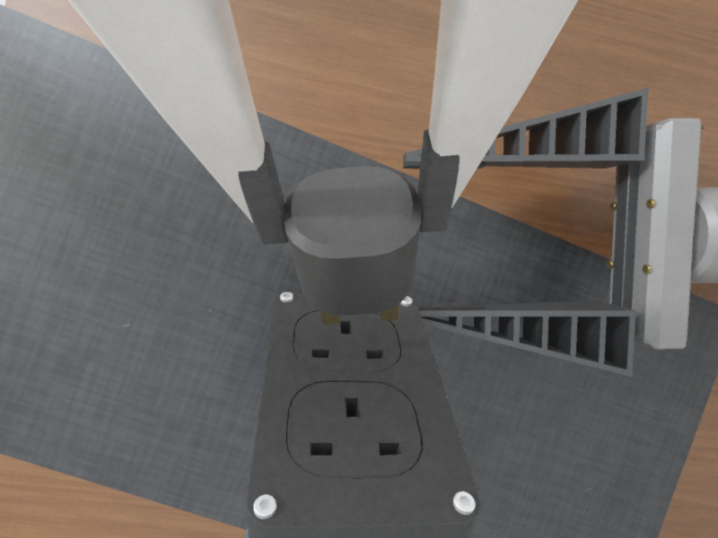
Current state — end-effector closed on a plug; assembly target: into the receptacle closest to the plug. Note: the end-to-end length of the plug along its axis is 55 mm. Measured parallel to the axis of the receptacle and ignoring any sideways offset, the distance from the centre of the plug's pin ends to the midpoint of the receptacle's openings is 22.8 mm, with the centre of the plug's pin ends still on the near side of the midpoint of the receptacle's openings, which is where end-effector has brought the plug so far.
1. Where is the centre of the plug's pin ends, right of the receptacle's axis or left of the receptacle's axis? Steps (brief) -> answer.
Tip at [358, 296], receptacle at [346, 338]
Gap along the axis ≈ 22.8 mm
Pushed straight in, it lands at [353, 341]
Its miss has a component of 6.9 px right
Scale that way ≈ 2.37 px/mm
Offset = 6.9 / 2.37 = 2.9 mm
Final answer: right
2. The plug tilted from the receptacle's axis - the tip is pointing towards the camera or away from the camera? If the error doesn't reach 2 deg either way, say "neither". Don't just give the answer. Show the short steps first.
If it were straight, the plug would be seen about 55° from end-on
It's seen about 30° from end-on
Its rear end leans 55 - 30 = 25° towards the camera, so its tip points away from the camera
Final answer: away
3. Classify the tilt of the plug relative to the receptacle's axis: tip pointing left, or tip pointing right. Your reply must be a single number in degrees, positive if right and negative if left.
6
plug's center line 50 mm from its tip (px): [352, 213]
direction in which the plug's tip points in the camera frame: [0.04, 0.55, 0.83]
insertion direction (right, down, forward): [-0.09, 0.85, 0.52]
